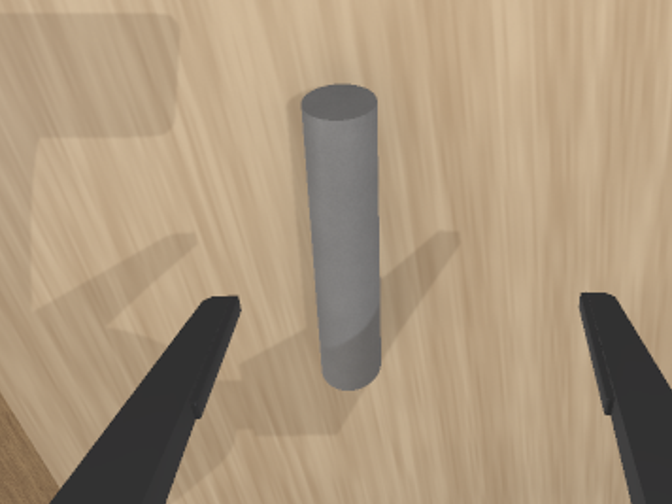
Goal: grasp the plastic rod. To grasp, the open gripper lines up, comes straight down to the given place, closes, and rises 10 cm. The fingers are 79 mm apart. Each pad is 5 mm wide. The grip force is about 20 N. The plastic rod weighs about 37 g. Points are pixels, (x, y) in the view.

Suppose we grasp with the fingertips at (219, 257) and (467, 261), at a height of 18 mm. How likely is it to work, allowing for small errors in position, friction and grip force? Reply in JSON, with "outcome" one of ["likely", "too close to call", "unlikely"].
{"outcome": "too close to call"}
